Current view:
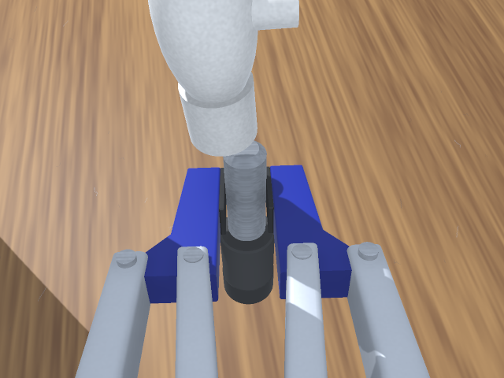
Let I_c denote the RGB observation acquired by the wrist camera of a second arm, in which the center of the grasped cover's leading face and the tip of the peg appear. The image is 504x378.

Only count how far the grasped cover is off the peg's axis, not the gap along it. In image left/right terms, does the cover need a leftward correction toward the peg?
No
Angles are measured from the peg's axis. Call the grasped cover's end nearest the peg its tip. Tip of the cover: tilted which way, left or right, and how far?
3.3° to the right
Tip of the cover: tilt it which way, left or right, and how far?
3.3° to the left
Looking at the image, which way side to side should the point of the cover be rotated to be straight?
Left
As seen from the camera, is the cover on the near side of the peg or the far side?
near
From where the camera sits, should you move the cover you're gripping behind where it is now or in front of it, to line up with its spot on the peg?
Behind
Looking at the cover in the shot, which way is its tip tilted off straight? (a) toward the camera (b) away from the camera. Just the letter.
b
